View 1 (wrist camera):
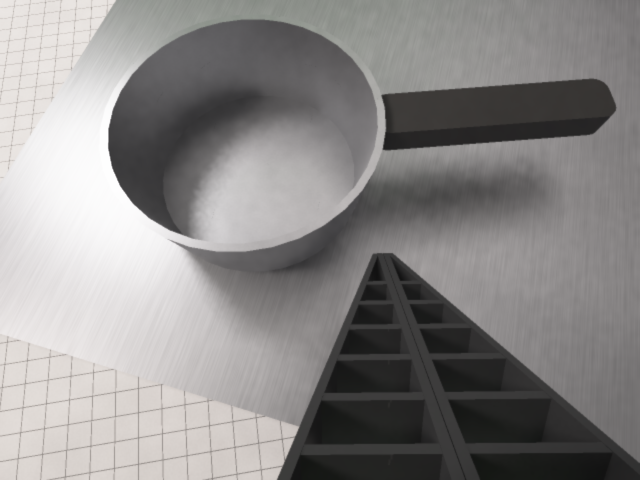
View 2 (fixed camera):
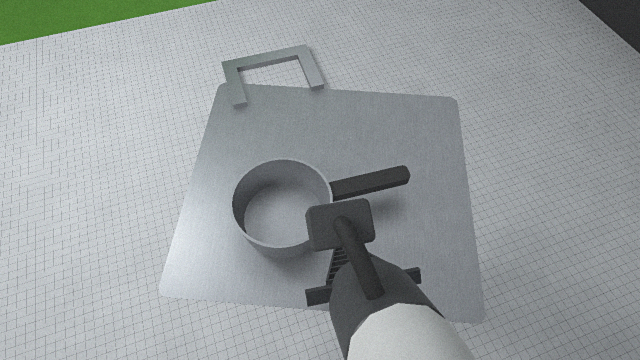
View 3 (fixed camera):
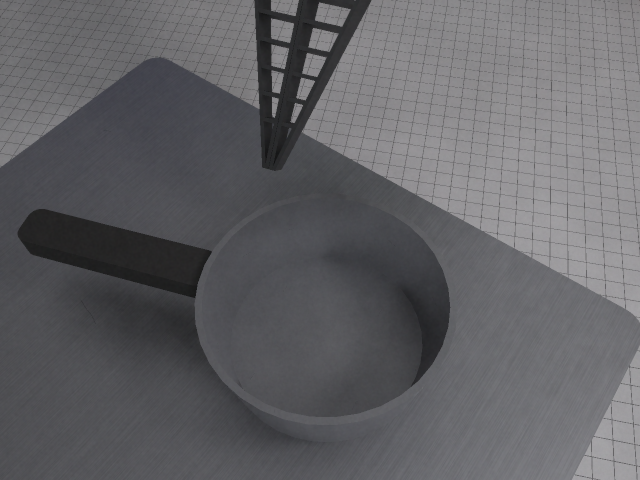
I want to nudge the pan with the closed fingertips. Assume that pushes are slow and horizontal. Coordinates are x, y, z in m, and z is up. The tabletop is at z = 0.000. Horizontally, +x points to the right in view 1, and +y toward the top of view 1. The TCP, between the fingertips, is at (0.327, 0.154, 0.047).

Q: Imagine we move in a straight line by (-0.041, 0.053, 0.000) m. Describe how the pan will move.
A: It slides along with almost no turn.

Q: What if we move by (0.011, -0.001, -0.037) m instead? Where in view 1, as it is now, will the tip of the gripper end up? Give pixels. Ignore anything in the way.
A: (397, 292)

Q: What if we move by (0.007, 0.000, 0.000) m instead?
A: (399, 266)
